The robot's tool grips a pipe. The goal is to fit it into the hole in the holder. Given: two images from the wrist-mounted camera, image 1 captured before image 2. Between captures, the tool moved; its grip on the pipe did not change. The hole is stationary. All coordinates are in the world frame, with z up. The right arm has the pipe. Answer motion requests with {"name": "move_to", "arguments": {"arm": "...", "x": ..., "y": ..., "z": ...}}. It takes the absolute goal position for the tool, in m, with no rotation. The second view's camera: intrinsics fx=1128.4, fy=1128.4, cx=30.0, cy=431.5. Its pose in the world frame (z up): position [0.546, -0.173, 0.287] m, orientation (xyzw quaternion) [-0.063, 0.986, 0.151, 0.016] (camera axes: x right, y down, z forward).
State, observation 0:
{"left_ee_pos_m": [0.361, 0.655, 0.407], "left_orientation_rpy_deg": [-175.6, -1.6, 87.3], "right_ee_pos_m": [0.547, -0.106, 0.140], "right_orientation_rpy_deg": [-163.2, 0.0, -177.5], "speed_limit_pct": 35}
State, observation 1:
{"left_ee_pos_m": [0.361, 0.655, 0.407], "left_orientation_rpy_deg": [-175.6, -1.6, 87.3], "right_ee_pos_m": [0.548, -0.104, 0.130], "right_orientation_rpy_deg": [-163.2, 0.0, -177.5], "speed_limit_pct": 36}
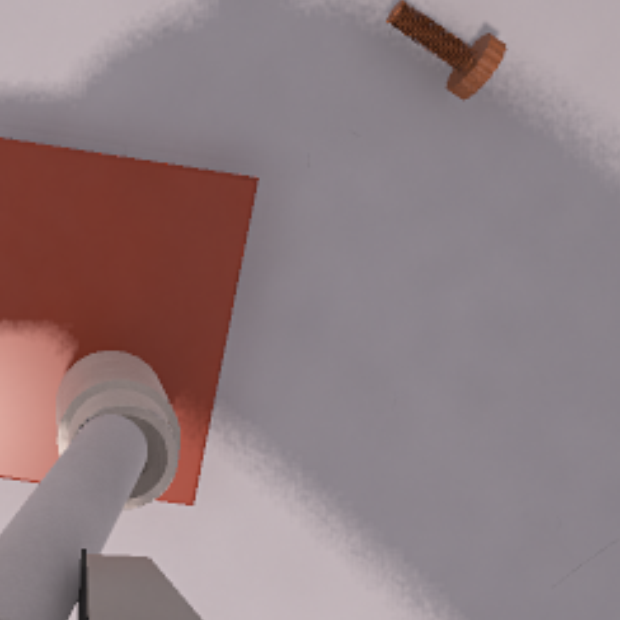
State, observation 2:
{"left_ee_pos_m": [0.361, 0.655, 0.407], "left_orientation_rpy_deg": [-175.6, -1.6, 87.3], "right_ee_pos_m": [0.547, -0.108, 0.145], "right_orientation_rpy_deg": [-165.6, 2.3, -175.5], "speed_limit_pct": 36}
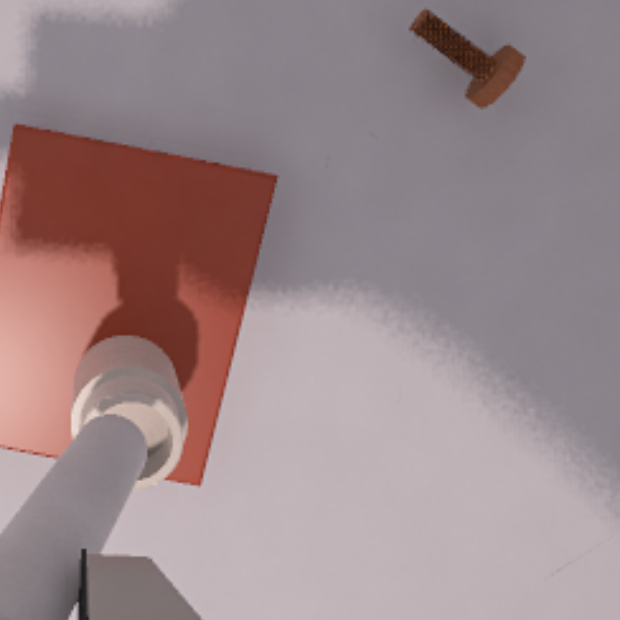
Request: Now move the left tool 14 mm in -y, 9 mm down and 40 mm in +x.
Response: {"name": "move_to", "arguments": {"arm": "left", "x": 0.401, "y": 0.641, "z": 0.398}}
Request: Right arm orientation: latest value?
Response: [-165.6, 2.3, -175.5]
